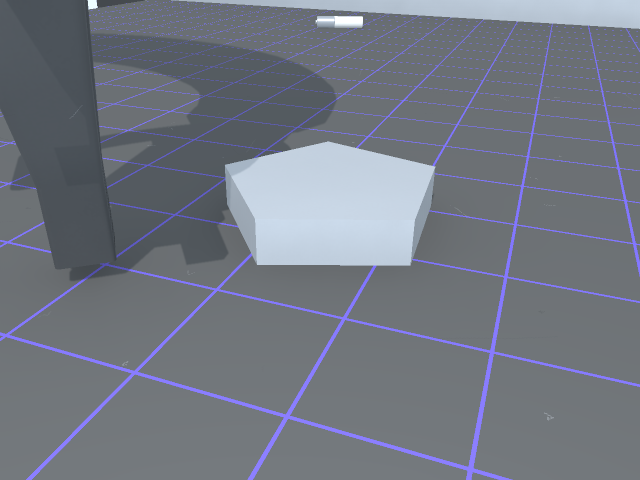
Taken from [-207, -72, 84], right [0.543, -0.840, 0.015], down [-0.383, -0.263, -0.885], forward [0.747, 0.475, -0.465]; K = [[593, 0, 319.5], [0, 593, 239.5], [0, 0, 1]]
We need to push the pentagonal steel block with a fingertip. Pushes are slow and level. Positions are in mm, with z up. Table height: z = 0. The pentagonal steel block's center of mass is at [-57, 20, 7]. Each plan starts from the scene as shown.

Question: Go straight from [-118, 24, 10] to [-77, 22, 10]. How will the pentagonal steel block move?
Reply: It slides along with almost no turn.

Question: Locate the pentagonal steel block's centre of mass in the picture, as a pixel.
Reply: [331, 199]

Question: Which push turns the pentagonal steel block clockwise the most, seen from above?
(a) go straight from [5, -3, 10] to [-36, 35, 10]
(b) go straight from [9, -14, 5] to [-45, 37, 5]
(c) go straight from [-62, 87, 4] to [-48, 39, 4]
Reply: (c)

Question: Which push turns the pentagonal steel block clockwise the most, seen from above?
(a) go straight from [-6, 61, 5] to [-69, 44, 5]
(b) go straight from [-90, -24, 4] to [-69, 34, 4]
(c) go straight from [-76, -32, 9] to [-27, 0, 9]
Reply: (b)
